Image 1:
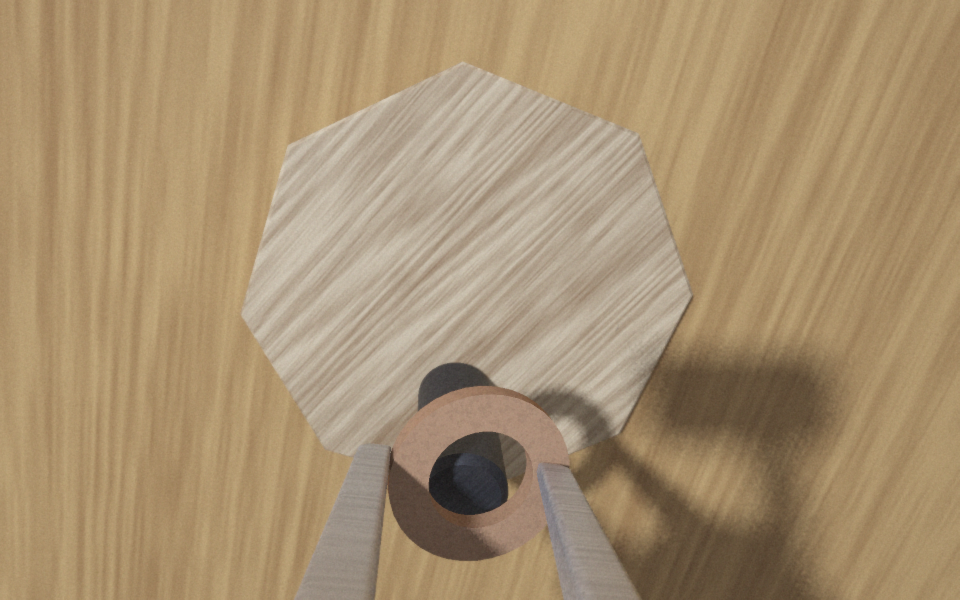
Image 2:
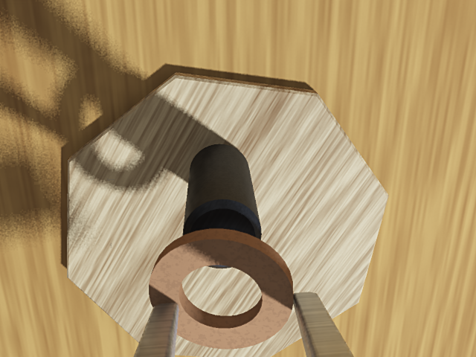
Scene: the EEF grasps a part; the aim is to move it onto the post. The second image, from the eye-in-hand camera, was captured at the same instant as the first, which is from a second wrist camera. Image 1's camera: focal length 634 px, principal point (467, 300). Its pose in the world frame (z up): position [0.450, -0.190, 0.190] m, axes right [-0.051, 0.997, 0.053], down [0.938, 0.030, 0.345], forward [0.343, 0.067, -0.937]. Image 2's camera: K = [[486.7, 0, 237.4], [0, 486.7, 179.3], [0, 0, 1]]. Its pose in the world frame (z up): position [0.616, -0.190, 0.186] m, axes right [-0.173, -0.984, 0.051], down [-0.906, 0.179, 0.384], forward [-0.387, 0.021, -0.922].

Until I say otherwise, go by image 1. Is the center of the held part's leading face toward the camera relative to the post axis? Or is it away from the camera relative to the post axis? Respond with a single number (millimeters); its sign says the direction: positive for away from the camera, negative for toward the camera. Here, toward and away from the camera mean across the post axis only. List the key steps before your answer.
Image 1: leading end at (476, 469), post at (461, 498)
Image 2: leading end at (222, 285), post at (222, 238)
Let g be the gap along the axis, d the offset away from image 1's camera, and s the offset to the right in image 1
s ≈ 4.0 mm
In image 1 it looks -6.1 mm out along the axis: 0.61 g + 0.79 d - 0.02 s = -6.1
In image 2 it looks 13.6 mm out along the axis: 0.49 g - 0.84 d + 0.24 s = 13.6
Solving: g = 5.5 mm, d = -11.9 mm
Answer: -11.9
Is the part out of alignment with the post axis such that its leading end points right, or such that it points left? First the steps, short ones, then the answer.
Leading end at (476, 469)
10 mm back along its center line: (487, 493)
If it were straight, that would be at (479, 497)
The difference has a component of 7.6 px right
At about 4.73 px/mm, that's 7.6 / 4.73 = 1.6 mm
Its tail end leans asin(1.6 / 10) = 9° that way, so its leading end points left
Answer: left
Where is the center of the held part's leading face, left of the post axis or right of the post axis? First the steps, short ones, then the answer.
Leading end at (476, 469), post at (461, 498)
Gap along the axis ≈ 5.5 mm
Pushed straight on, it lands at (475, 455)
Its miss has a component of 16.9 px right
Scale that way ≈ 4.21 px/mm
Offset = 16.9 / 4.21 = 4.0 mm
Answer: right
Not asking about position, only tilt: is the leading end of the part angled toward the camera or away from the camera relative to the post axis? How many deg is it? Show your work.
Leading end at (476, 469)
10 mm back along its center line: (487, 493)
If it were straight, that would be at (479, 497)
The difference has a component of 3.0 px toward the camera
At about 3.92 px/mm, that's 3.0 / 3.92 = 0.8 mm
Its tail end leans asin(0.8 / 10) = 5° that way, so its leading end points away from the camera
Answer: away, 5 degrees
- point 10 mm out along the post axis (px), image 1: (463, 526)
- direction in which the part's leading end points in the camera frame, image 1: [-0.21, -0.25, 0.94]
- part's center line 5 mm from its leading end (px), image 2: (220, 298)
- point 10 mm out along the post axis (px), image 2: (223, 256)
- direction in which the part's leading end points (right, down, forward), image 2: [0.08, -0.49, 0.87]
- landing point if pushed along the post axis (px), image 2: (221, 275)
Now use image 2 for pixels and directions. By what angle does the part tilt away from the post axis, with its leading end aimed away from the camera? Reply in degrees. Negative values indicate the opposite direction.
-7
